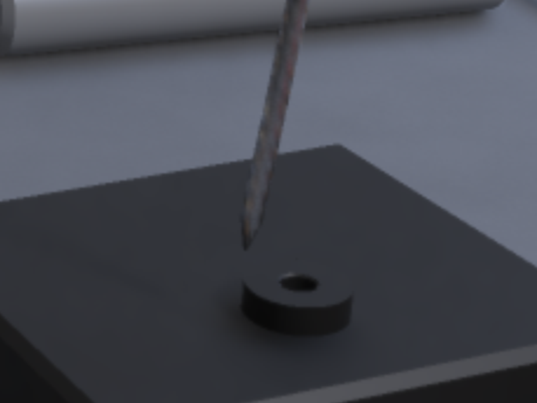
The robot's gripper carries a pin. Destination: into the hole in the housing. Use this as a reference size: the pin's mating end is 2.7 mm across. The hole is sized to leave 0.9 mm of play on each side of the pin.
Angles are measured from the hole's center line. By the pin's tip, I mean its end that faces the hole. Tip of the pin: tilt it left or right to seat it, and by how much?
Right by 7°
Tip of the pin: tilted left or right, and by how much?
Left by 7°
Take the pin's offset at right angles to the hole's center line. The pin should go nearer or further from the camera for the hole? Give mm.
Further, 4.8 mm.
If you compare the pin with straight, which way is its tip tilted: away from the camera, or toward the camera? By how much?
Toward the camera, 7 degrees
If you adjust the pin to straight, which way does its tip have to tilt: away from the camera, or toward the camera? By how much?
Away from the camera, 7 degrees
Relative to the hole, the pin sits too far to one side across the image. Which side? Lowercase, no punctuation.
left
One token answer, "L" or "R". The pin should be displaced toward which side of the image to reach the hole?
R
